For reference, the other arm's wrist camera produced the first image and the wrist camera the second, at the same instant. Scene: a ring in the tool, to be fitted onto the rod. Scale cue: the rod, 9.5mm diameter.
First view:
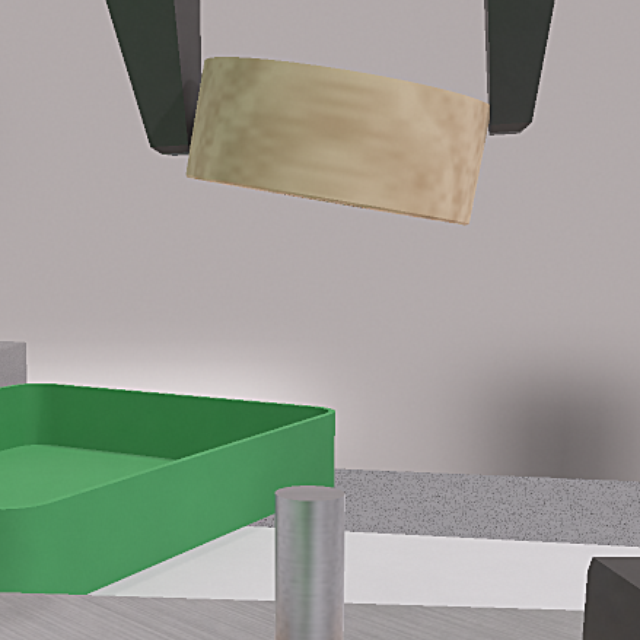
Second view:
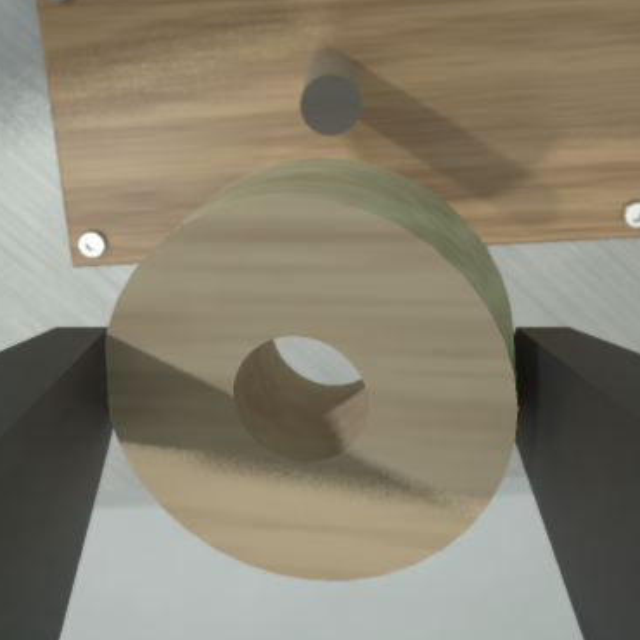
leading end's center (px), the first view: (326, 201)
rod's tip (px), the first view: (310, 493)
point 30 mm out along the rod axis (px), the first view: (312, 271)
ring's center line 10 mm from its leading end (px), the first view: (338, 133)
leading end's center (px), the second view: (329, 331)
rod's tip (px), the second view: (330, 105)
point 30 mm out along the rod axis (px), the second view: (330, 143)
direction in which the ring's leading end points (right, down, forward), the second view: [0.22, -0.27, 0.94]
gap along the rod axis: 39 mm
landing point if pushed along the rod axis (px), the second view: (330, 234)
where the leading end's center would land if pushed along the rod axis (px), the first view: (323, 463)
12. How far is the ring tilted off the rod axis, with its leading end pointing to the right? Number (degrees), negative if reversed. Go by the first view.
-10
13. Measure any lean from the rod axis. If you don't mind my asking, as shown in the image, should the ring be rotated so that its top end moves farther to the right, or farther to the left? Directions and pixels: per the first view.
Its top end should move 10° farther to the left.
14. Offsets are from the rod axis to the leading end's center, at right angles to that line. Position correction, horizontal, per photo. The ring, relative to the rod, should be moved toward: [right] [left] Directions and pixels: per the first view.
Left
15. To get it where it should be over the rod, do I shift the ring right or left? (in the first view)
left
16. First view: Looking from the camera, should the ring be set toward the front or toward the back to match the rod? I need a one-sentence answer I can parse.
It should be set toward the front.
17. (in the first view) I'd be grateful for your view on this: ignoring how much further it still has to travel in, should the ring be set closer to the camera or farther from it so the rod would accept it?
closer
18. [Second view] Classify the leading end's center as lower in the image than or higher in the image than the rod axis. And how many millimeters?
21 mm lower
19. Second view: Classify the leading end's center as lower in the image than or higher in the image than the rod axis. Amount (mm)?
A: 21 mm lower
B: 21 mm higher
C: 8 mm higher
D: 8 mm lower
A
